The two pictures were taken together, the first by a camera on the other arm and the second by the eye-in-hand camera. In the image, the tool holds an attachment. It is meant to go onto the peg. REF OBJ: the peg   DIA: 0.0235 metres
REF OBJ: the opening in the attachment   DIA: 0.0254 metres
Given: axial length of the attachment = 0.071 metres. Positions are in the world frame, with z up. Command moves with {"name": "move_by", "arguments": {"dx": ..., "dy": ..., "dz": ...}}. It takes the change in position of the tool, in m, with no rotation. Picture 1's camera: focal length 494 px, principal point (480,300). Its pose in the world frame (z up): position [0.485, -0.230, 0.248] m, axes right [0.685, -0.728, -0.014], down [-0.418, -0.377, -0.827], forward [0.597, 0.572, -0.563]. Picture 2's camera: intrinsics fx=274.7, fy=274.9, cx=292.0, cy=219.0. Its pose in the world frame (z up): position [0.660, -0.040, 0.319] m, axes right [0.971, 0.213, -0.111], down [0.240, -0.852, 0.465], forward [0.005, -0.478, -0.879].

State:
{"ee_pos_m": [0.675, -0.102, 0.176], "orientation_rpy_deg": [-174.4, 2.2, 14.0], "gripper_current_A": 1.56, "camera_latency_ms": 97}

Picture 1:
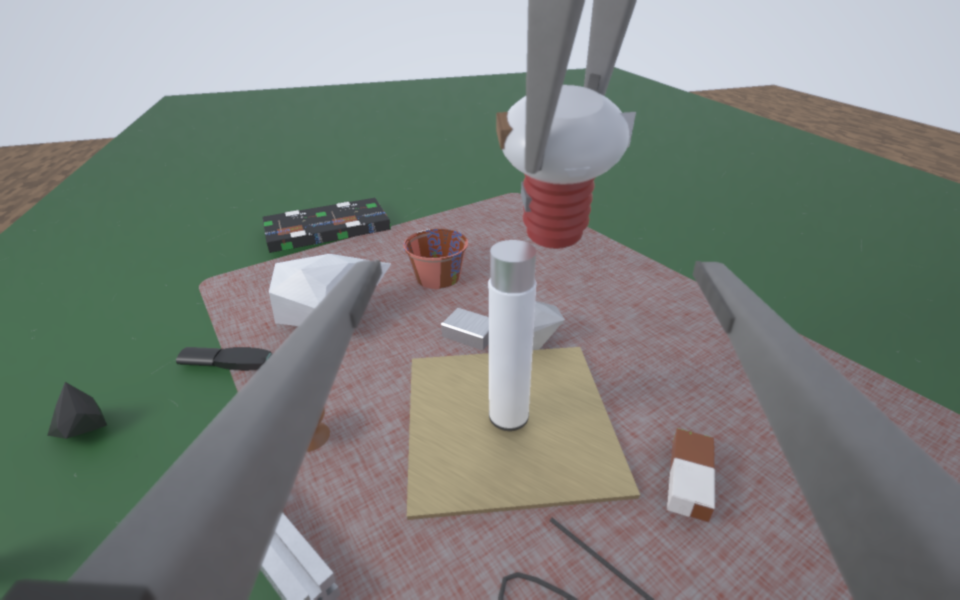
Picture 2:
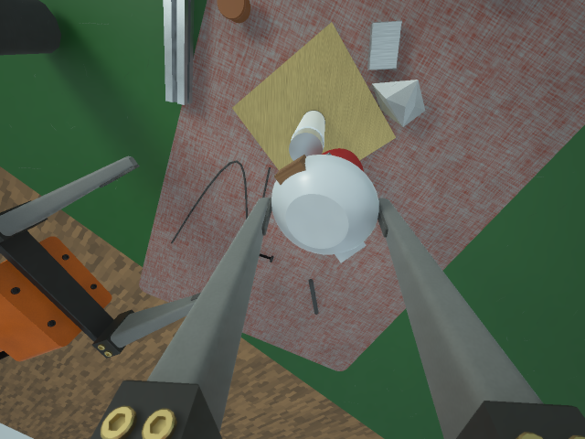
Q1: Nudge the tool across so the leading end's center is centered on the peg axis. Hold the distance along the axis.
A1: {"name": "move_by", "arguments": {"dx": -0.026, "dy": 0.006, "dz": 0.000}}
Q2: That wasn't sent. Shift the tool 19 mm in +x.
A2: {"name": "move_by", "arguments": {"dx": 0.019, "dy": 0.000, "dz": 0.000}}
